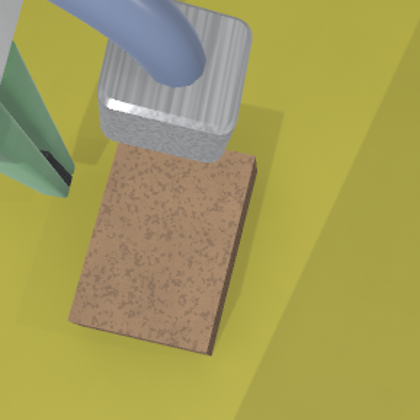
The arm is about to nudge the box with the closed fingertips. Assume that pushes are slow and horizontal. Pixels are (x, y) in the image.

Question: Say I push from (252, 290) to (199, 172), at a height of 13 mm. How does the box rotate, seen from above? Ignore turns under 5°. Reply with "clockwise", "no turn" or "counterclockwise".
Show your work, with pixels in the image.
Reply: In the image, it goes mostly up.
The center of mass is at (167, 242).
The push's line passes right of the center of mass.
Pushing up, right of the center of mass, turns it counterclockwise.
Answer: counterclockwise
